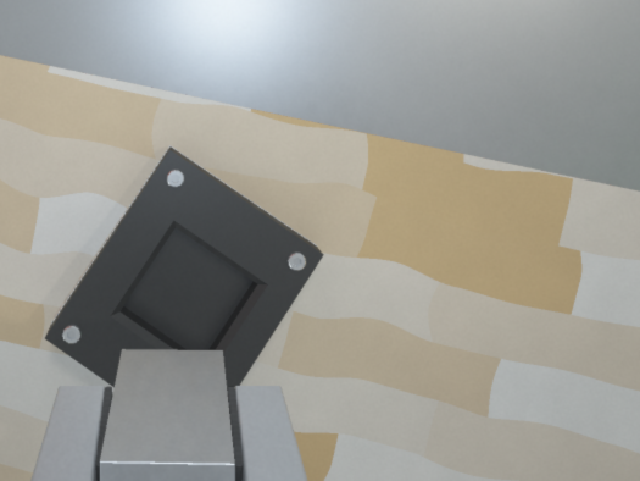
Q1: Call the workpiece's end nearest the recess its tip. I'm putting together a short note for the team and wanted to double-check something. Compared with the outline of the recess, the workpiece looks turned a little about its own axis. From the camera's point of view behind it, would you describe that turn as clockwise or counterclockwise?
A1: Counterclockwise
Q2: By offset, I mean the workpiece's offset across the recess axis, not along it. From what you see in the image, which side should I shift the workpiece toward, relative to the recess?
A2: The right
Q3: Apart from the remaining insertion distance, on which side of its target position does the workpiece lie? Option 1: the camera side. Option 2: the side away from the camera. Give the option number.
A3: 2
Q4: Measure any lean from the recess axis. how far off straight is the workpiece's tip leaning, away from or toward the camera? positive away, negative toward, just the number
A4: -5°
